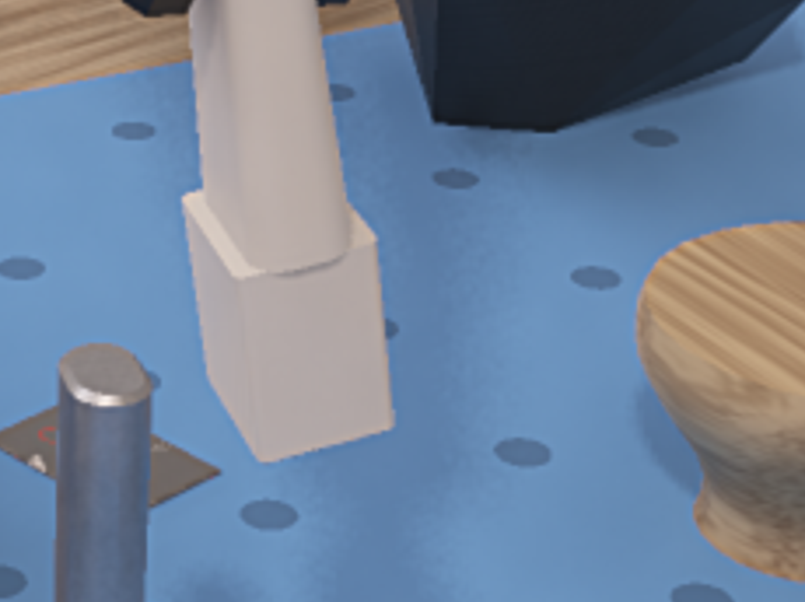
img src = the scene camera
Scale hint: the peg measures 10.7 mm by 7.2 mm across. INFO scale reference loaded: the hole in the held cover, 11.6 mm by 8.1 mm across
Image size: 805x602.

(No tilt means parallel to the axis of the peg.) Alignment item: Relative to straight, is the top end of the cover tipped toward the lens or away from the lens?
The top end is tipped 3.5° toward the lens.
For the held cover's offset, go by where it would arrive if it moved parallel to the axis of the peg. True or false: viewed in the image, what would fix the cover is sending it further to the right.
False
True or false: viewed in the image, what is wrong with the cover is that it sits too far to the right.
True
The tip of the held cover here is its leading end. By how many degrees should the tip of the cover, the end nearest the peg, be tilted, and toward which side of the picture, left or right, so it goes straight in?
9.2° to the left
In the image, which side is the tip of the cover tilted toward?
Right
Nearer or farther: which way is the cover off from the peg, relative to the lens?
Nearer
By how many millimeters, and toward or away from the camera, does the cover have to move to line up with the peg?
10.8 mm away from the camera.
